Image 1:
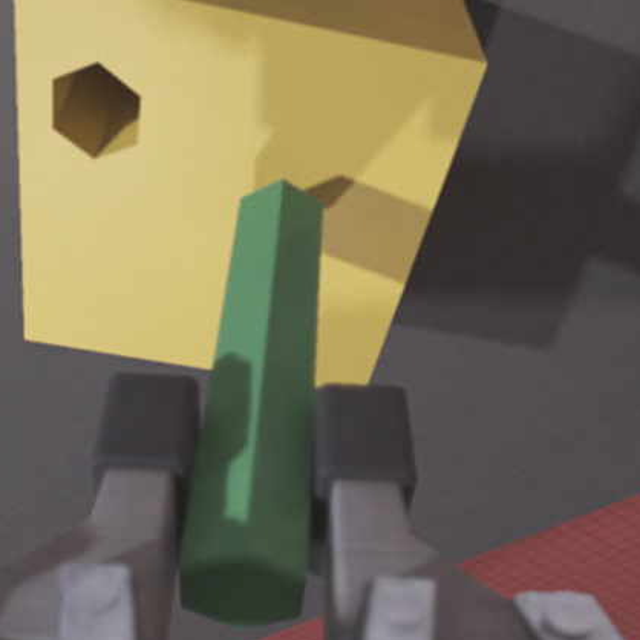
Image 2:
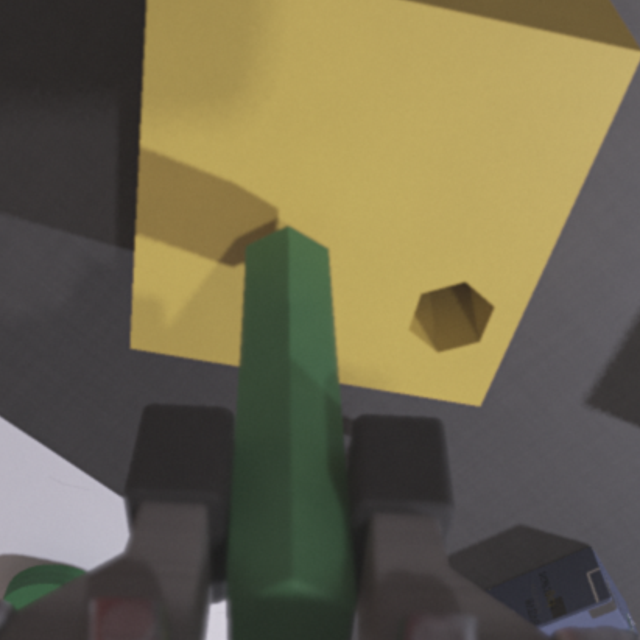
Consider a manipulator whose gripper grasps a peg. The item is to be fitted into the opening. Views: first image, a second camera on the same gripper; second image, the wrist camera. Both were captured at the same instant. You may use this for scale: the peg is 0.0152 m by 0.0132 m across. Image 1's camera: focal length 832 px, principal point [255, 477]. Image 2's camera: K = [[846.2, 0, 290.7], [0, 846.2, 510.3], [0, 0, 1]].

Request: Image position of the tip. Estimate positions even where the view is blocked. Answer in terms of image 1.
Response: [280, 219]
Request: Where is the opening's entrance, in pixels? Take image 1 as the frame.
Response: [96, 112]
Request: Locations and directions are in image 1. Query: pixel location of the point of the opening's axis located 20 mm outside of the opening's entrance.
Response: [72, 176]
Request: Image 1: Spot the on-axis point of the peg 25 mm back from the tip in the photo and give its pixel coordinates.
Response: [270, 317]
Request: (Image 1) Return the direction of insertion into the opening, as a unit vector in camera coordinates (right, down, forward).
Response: [0.03, -0.74, 0.67]
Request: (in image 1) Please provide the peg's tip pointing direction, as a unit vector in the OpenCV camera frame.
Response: [0.08, -0.76, 0.65]
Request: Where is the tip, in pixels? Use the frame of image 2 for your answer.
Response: [286, 267]
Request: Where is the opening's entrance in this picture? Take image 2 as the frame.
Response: [451, 318]
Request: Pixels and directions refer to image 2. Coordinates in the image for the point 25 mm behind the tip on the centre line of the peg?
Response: [287, 359]
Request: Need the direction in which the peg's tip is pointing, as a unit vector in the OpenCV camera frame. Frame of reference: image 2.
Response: [-0.01, -0.72, 0.69]
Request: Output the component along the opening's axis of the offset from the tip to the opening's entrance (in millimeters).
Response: 6.7
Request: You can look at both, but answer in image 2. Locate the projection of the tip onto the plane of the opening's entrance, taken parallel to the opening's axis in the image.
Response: [288, 245]
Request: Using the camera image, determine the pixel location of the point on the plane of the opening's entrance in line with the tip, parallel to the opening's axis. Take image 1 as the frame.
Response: [281, 198]
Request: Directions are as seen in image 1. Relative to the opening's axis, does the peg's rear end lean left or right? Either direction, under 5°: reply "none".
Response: none
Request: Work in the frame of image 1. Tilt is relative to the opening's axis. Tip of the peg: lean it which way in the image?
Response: Left
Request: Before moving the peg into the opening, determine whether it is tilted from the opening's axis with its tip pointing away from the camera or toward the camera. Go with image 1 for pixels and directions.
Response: toward
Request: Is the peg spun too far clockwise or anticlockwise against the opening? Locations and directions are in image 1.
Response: anticlockwise
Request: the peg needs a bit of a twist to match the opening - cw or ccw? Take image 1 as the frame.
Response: cw
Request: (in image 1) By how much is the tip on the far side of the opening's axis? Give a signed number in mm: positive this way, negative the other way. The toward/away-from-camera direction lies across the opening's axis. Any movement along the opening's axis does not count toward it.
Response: 7.1
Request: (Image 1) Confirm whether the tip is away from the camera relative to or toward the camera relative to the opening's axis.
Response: away
